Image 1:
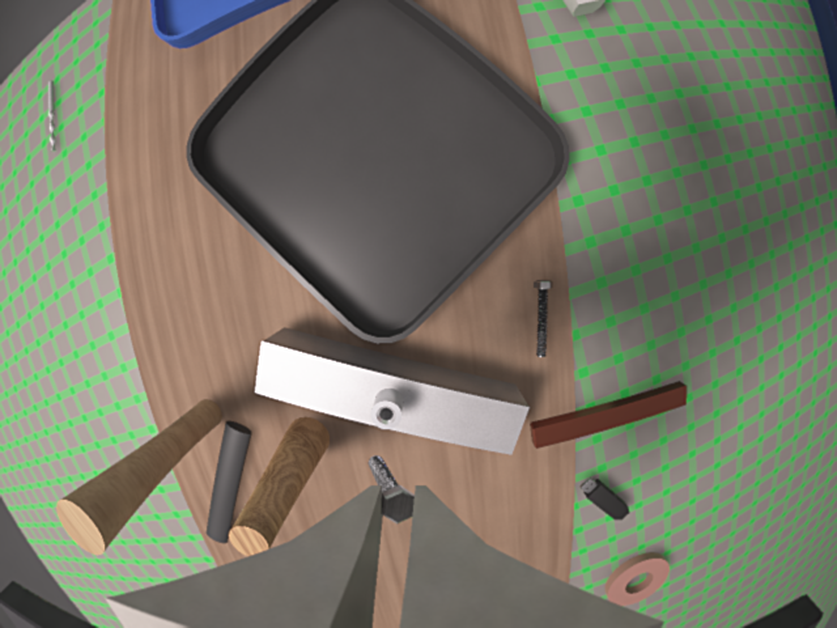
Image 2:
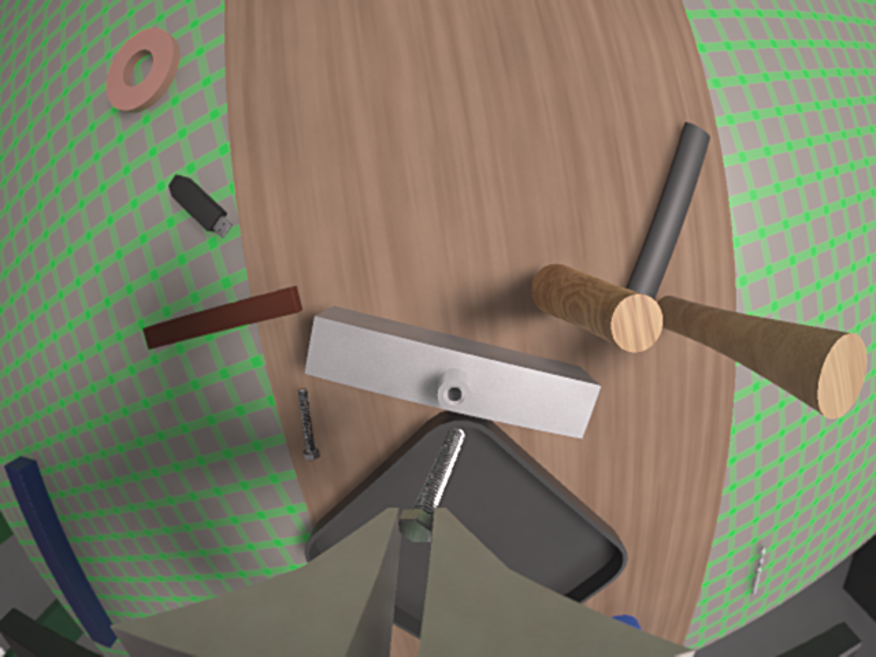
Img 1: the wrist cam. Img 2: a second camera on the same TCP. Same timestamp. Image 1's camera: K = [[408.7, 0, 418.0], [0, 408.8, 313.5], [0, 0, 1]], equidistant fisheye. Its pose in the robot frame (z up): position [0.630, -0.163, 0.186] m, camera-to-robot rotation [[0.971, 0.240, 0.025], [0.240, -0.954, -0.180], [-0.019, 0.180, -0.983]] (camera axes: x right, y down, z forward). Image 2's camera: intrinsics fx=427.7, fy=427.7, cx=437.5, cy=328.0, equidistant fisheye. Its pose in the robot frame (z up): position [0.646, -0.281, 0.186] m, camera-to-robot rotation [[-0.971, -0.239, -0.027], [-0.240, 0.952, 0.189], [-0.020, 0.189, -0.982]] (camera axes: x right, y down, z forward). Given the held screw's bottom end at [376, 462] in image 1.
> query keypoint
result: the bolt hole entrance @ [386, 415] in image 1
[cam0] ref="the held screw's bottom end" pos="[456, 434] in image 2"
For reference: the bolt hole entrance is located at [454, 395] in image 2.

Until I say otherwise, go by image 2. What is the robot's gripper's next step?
Swing the held screw's back end 16° right and 13° to the near side, pivoting on its tip. Move the held screw 0.7 mm to the far side. Then push it straight in.

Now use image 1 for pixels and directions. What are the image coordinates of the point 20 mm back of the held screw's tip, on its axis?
[387, 484]

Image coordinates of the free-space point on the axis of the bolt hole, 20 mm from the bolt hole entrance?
[380, 439]

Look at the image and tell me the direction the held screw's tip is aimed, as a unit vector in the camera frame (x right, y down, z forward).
[-0.25, 0.06, 0.97]

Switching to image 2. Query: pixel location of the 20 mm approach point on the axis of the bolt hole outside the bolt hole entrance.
[455, 417]

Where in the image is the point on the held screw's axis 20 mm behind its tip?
[435, 483]

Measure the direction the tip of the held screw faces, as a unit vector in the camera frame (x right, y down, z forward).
[0.29, -0.40, 0.87]

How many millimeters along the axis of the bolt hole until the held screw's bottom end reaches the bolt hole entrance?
34.1 mm

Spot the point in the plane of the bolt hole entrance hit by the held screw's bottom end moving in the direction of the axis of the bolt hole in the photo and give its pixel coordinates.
[454, 393]

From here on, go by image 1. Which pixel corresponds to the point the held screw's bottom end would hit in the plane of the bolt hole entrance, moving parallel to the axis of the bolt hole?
[386, 417]
